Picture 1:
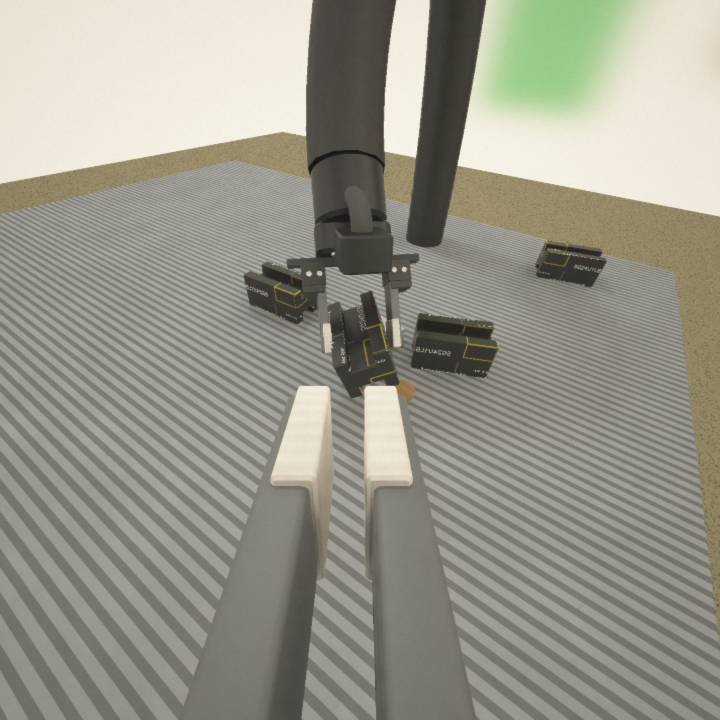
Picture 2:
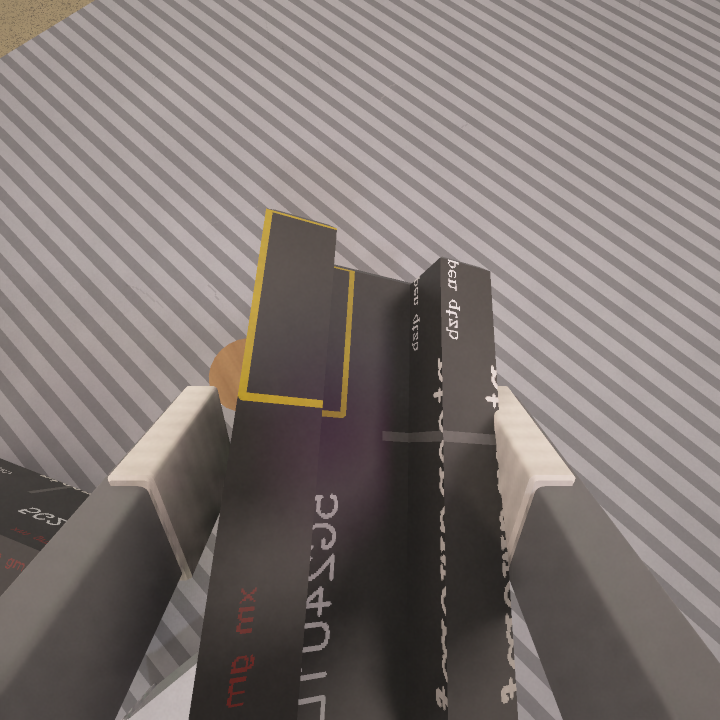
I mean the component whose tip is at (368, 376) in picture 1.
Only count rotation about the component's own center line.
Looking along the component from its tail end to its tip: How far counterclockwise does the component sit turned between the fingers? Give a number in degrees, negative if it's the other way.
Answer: -20
